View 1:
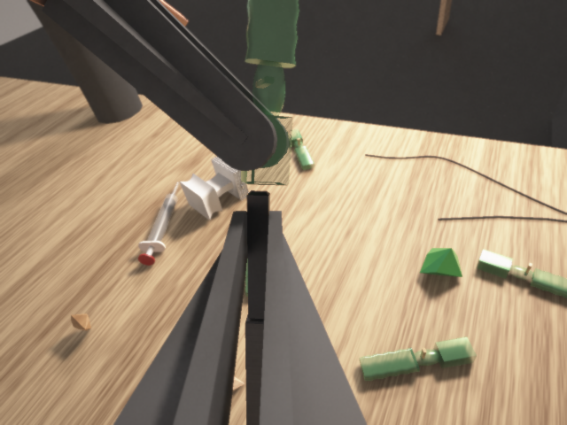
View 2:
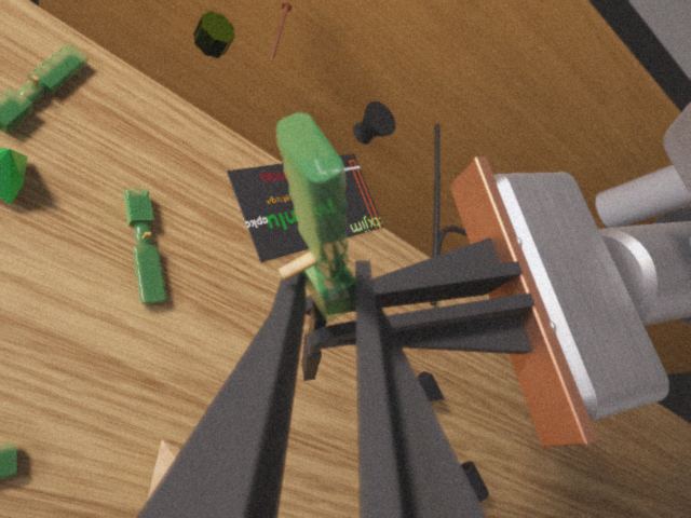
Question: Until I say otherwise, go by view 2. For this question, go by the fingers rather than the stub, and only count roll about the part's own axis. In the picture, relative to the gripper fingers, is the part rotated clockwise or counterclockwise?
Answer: It's rotated counterclockwise.

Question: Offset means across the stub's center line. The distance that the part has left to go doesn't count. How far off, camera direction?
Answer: 3 mm too far from the camera.

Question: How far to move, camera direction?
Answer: 3 mm toward the camera.

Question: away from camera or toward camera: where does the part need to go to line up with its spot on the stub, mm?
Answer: toward camera, 3 mm

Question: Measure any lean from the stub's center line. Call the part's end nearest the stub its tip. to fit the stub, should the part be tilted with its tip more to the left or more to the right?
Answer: left

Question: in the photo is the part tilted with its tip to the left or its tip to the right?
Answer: right

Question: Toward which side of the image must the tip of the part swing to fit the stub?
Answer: Left

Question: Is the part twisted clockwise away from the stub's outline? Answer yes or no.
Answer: No

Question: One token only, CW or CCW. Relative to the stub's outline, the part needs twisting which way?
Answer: CW

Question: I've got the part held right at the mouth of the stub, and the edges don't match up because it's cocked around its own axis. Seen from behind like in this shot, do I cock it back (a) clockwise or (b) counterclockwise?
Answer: a

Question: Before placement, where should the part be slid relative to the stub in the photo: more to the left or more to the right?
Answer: It should be slid more to the left.

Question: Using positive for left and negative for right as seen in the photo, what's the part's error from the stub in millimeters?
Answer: -3 mm

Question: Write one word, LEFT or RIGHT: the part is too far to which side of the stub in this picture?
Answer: RIGHT
